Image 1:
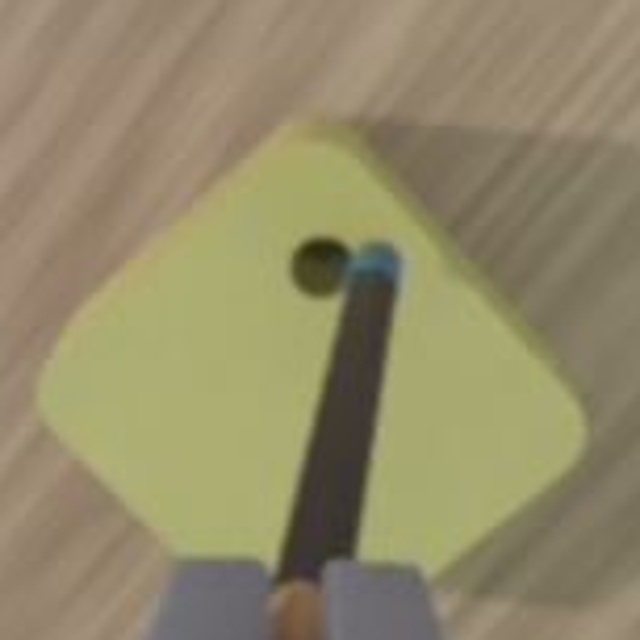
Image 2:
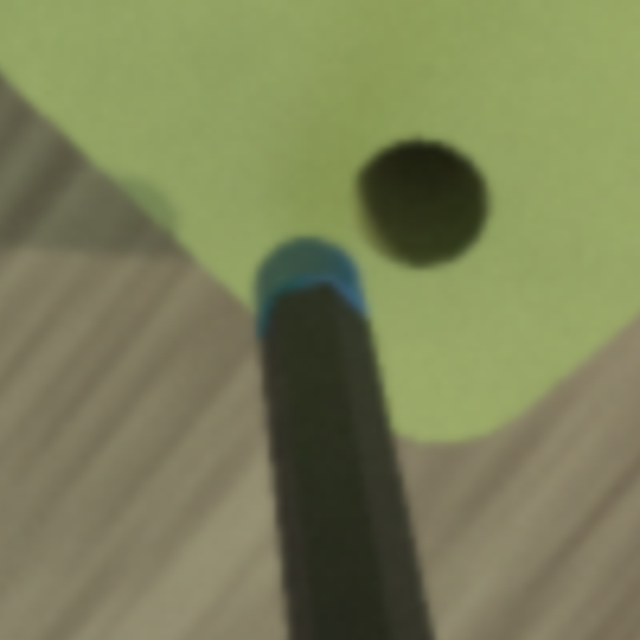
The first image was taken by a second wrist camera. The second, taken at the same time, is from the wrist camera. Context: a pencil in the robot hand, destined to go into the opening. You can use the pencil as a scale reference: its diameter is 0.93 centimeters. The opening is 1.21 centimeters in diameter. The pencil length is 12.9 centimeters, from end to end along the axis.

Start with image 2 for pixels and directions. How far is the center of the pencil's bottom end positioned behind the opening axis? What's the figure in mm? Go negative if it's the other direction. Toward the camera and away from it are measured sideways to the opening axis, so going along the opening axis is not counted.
+4.8
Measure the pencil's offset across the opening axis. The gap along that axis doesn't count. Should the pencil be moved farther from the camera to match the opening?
No
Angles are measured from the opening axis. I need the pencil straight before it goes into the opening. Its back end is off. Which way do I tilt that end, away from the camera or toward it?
Away from the camera.
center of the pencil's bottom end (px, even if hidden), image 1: (376, 263)
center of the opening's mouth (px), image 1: (322, 268)
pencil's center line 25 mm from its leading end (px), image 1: (365, 316)
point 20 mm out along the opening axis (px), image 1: (323, 296)
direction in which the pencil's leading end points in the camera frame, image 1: [0.13, -0.36, 0.93]
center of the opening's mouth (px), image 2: (420, 204)
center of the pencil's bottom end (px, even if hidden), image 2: (307, 286)
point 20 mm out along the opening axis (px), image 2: (411, 295)
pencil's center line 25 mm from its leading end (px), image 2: (321, 380)
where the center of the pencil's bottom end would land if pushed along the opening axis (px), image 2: (314, 241)
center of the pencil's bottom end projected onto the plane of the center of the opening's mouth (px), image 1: (374, 250)
